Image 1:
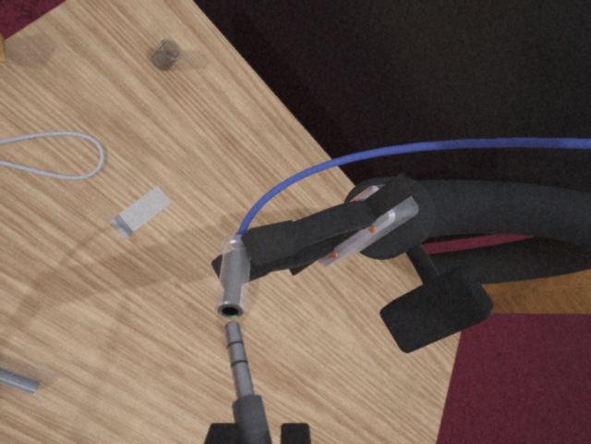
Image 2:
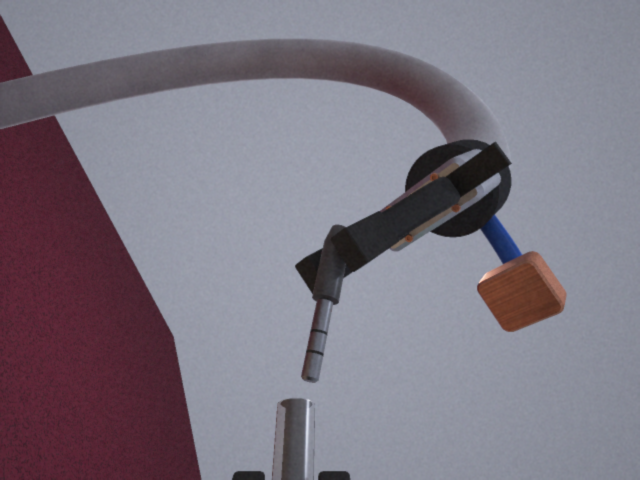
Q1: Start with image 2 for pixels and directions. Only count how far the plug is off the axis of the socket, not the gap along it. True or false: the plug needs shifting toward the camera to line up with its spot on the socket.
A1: True
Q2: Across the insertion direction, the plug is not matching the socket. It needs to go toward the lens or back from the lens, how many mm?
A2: Toward the lens, 1.1 mm.
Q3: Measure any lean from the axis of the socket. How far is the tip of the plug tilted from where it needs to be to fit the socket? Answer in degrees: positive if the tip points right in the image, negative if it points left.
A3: -9.9°
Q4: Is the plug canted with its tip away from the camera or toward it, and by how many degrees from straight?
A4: Tip away from the camera, 12.8°
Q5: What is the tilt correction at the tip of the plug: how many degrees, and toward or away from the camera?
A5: 12.8° toward the camera
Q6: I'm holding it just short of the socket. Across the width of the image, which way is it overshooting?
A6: To the right.
